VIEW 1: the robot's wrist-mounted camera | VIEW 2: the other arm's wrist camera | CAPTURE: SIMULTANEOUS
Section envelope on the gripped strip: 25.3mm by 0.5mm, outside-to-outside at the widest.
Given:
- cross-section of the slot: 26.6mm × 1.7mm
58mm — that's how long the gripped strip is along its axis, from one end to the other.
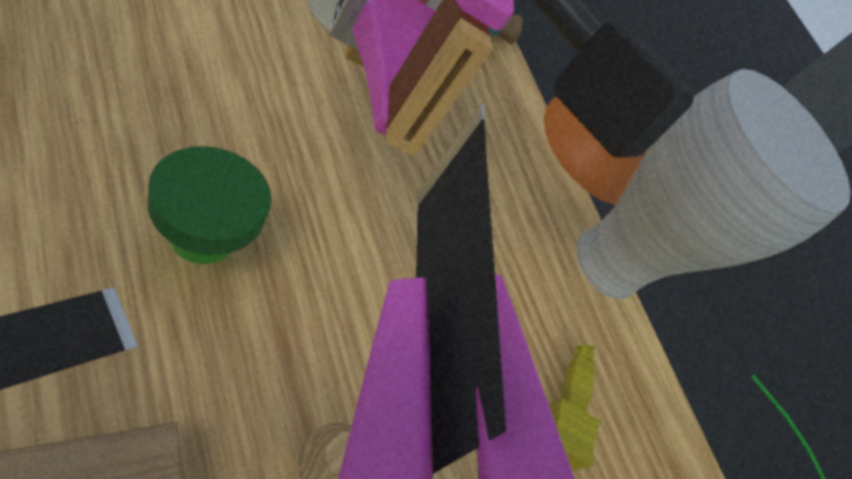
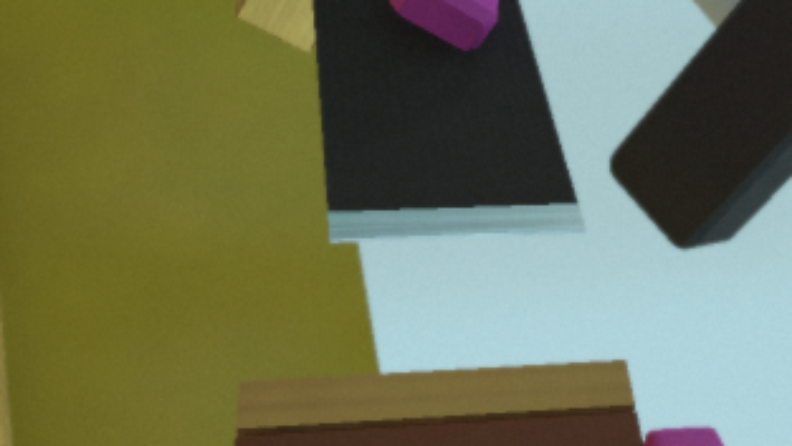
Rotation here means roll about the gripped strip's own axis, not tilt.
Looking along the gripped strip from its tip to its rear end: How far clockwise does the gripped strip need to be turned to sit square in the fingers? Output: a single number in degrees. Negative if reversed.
30
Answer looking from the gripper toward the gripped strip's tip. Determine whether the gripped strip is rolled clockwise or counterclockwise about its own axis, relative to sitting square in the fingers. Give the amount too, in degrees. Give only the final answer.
clockwise, 30°
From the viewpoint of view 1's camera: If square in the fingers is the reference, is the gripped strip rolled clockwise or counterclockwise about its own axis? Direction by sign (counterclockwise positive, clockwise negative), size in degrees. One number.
-30
